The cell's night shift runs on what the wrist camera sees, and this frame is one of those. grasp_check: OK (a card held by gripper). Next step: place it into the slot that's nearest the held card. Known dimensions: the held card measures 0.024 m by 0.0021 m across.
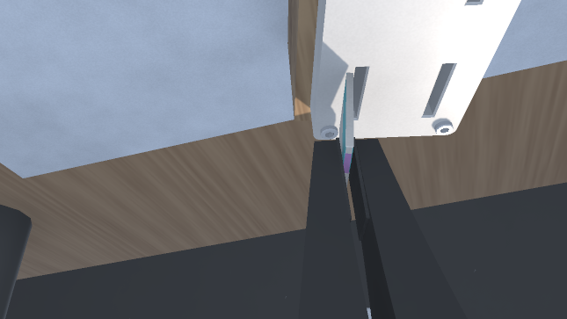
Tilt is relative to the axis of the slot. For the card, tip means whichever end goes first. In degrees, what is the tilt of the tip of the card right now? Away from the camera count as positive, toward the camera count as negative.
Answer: +11°
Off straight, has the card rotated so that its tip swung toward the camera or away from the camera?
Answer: Away from the camera
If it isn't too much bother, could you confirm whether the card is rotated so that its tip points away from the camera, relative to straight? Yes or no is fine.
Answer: Yes
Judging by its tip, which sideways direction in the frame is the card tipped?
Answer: Right
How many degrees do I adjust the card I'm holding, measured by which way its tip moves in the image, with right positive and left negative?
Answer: -7°
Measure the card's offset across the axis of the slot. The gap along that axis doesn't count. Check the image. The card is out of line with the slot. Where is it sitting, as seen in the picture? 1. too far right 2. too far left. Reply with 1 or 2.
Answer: 2
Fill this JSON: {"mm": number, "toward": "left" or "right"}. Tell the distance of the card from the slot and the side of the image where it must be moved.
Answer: {"mm": 4, "toward": "right"}
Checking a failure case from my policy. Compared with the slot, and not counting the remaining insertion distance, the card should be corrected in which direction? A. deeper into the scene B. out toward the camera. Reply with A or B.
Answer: A
